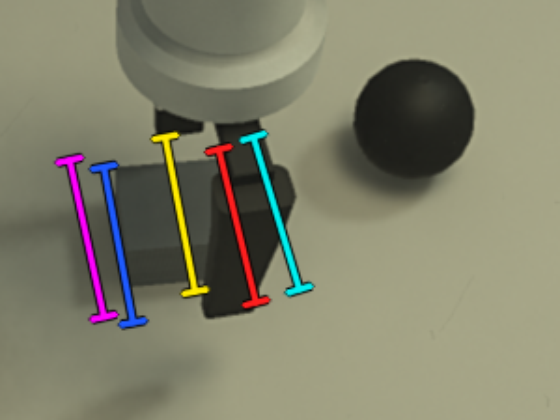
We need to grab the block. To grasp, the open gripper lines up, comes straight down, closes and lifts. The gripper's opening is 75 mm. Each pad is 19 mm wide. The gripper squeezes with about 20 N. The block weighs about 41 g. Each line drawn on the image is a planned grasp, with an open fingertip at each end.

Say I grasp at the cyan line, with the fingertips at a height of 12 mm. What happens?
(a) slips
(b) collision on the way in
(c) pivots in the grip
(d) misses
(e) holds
d
